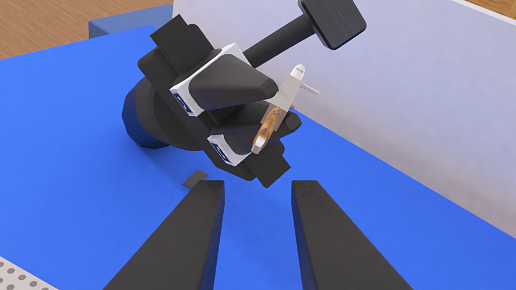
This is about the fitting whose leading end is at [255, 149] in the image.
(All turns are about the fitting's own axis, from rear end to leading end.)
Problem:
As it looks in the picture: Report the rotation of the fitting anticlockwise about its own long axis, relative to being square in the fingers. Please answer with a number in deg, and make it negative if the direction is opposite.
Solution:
29
